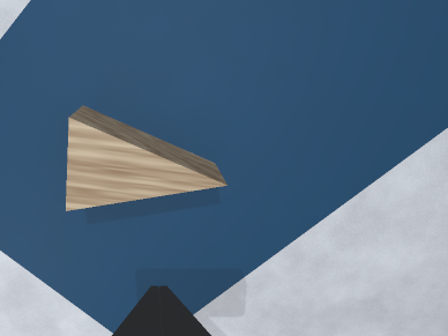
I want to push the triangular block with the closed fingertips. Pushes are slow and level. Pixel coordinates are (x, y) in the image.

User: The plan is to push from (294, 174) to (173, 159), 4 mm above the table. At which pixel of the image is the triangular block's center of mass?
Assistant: (123, 161)

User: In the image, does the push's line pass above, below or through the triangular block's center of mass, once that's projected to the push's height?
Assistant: Through it

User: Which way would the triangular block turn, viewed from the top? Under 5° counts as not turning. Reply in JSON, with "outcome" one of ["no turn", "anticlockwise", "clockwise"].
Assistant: {"outcome": "no turn"}
